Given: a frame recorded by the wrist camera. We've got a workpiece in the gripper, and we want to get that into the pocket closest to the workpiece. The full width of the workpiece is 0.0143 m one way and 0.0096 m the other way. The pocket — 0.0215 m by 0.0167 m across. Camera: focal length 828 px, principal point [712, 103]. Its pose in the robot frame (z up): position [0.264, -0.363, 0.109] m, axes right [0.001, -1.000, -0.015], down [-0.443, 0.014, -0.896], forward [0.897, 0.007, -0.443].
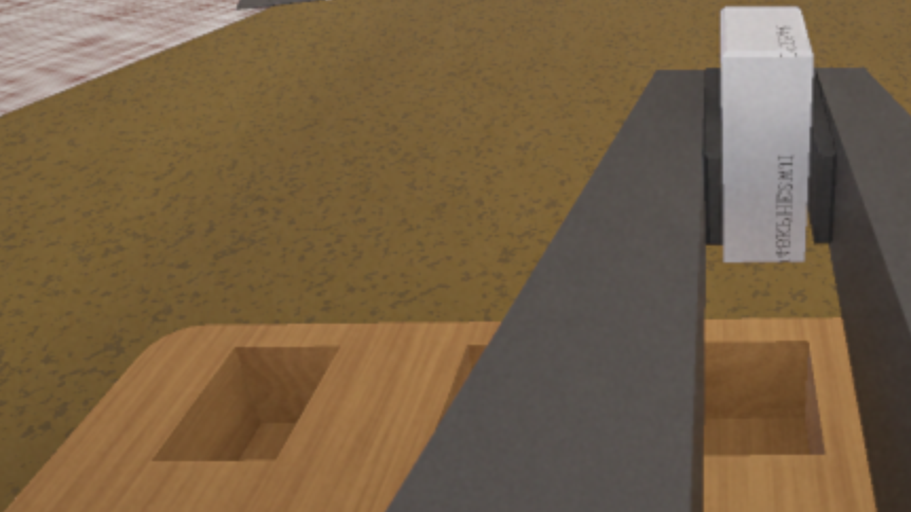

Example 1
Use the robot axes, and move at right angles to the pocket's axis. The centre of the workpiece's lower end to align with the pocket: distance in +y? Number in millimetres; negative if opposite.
0.0
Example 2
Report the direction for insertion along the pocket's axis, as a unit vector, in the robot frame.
[0.00, 0.00, -1.00]
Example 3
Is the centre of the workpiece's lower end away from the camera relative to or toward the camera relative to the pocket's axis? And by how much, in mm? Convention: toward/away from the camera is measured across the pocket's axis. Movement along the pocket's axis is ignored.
Toward, 1.3 mm
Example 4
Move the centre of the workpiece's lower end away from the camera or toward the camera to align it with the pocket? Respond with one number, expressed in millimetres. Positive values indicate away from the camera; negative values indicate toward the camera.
1.3
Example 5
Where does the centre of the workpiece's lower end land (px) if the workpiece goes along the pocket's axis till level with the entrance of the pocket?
[758, 400]
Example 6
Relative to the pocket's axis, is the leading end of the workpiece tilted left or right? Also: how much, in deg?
0 degrees
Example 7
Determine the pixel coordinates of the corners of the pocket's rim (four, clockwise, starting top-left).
[701, 342], [808, 340], [825, 454], [699, 455]
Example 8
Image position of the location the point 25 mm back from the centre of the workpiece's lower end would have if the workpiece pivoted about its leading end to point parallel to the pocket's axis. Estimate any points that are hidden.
[763, 47]
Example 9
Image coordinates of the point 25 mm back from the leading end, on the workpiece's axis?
[763, 47]
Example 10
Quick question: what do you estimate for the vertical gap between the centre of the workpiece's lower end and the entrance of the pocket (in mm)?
29.3 mm
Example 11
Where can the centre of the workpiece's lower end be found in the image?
[761, 230]
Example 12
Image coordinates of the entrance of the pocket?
[758, 393]
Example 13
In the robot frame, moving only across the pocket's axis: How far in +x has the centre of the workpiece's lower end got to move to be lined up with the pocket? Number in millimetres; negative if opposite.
1.3
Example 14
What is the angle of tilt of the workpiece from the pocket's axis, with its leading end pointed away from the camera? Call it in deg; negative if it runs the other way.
0
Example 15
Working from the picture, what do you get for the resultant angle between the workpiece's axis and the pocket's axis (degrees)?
0 degrees
